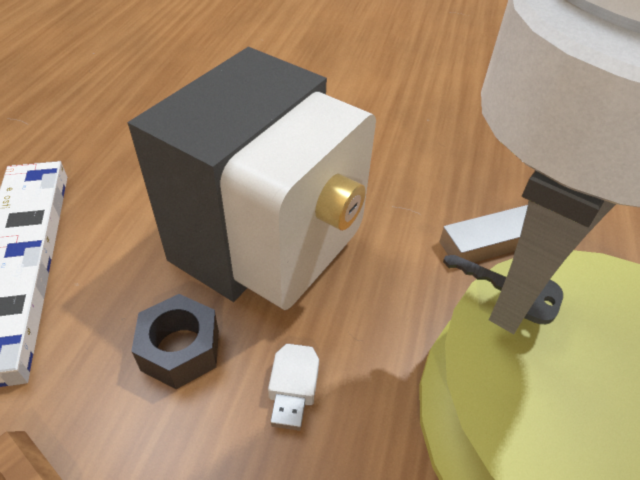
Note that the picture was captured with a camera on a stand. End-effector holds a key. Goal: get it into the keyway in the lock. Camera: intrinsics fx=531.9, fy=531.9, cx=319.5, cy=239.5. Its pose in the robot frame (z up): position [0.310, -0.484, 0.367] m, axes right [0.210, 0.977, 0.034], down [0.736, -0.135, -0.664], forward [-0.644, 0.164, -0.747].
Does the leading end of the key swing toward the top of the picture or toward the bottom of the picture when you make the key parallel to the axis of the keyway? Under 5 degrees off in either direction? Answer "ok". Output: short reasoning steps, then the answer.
Leading end at (444, 258)
30 mm back along its center line: (521, 291)
If it were straight, that would be at (519, 296)
The difference has a component of 5.0 px toward the top of the picture
At about 2.75 px/mm, that's 5.0 / 2.75 = 1.8 mm
Its rear end leans asin(1.8 / 30) = 3° that way, so its leading end points toward the bottom of the picture
Final answer: ok
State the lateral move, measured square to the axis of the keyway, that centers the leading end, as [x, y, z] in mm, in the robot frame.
[0.1, -0.1, 2.9]
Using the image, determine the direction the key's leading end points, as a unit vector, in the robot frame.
[-0.67, -0.75, 0.00]
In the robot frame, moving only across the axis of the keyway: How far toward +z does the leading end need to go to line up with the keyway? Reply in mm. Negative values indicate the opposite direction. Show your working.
Move toward the bottom of the picture ≈ -1.8 mm, along [0.52, -0.54, -0.66]
Move further from the camera ≈ -2.2 mm, along [-0.46, 0.48, -0.75]
z: -1.8 × -0.66 + -2.2 × -0.75 = 2.8 mm
Final answer: +2.8
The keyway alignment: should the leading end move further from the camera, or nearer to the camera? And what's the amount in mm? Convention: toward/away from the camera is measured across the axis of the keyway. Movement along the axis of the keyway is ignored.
Nearer, 2.2 mm
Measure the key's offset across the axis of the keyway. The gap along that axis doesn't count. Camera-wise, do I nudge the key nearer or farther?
nearer
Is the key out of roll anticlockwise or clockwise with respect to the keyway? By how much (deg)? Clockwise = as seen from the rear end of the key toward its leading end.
Hard to tell from this view: somewhere between 20 degrees clockwise and 10 degrees anticlockwise. I'd look again from closer, or from another side.
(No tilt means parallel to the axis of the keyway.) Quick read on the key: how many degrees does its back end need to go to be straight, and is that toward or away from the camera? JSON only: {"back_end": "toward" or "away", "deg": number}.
{"back_end": "toward", "deg": 3}
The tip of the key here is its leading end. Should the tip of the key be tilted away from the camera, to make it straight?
Yes
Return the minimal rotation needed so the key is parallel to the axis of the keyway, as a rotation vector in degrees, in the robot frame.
[0, 0, -5]
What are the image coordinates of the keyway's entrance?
(352, 208)
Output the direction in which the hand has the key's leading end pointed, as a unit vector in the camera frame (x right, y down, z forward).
[-0.87, -0.39, 0.31]
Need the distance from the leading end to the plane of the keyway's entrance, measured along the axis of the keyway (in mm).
41.4 mm
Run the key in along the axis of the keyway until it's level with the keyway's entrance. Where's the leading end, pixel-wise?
(352, 213)
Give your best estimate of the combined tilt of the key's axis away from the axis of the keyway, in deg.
5 degrees
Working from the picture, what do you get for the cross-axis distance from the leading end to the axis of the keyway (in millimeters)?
2.9 mm
